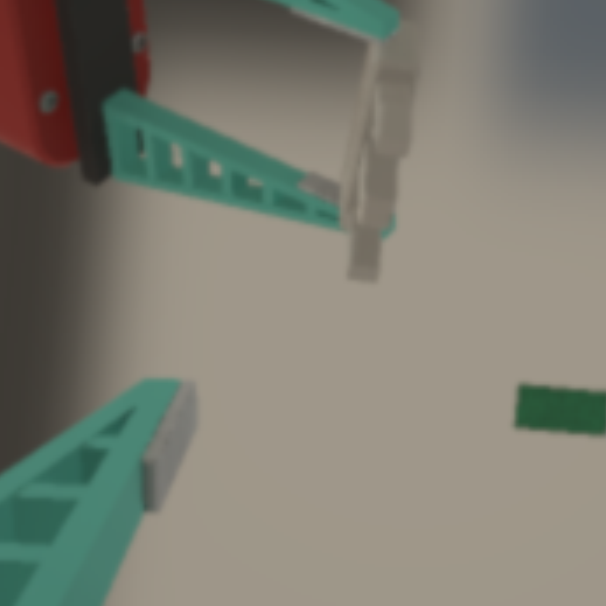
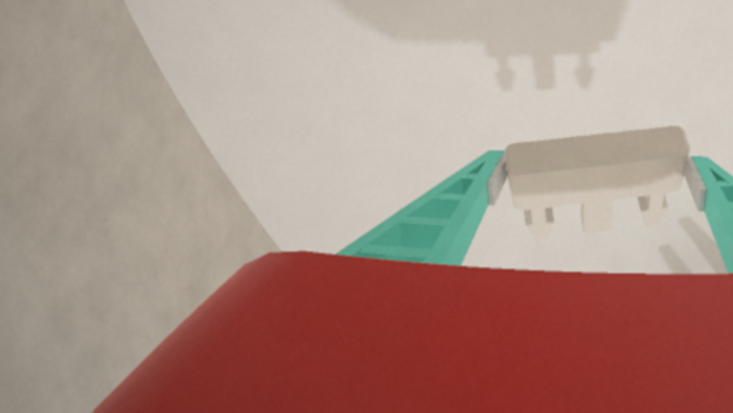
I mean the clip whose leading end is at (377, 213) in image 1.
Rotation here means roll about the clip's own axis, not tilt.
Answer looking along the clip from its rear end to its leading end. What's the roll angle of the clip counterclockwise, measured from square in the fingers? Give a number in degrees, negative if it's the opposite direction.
10.1
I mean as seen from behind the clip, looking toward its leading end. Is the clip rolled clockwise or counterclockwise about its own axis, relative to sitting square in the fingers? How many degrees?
Counterclockwise, 10.1°
